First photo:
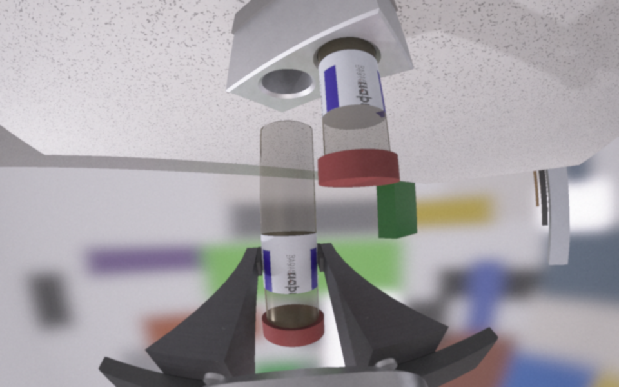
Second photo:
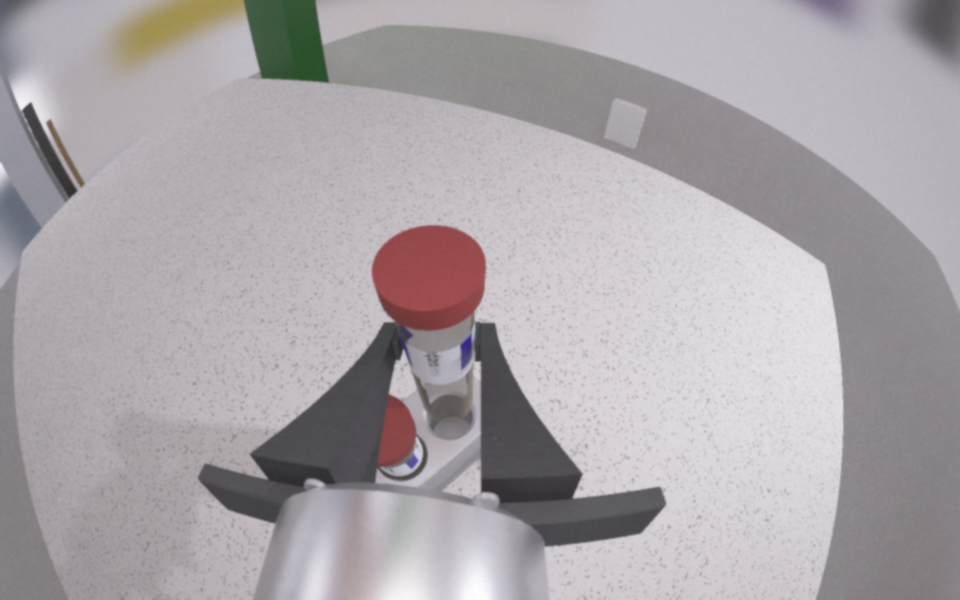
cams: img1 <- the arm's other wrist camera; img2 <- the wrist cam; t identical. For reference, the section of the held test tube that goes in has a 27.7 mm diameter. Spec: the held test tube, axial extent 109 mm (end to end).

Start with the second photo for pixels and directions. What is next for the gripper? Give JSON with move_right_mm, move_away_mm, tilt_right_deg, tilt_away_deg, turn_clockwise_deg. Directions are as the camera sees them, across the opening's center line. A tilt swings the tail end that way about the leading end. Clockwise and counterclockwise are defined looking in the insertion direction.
{"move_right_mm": -0.3, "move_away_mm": 0.1, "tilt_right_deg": 0, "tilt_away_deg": 0, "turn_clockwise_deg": 0}

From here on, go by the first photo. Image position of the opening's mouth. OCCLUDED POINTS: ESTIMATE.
(286, 85)

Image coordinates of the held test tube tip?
(286, 129)

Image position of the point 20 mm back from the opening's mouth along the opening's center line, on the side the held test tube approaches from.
(287, 116)

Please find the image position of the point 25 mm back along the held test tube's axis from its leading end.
(287, 175)

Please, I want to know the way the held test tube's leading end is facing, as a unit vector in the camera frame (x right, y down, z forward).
[-0.03, -1.00, 0.08]

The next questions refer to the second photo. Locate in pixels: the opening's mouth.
(449, 414)

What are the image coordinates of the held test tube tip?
(447, 399)

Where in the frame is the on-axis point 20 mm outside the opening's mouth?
(447, 403)

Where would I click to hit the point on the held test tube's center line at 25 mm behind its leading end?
(444, 381)

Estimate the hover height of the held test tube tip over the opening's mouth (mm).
27.6

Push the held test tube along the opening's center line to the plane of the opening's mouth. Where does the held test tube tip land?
(450, 414)

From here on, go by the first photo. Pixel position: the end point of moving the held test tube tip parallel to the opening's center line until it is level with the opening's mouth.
(286, 85)
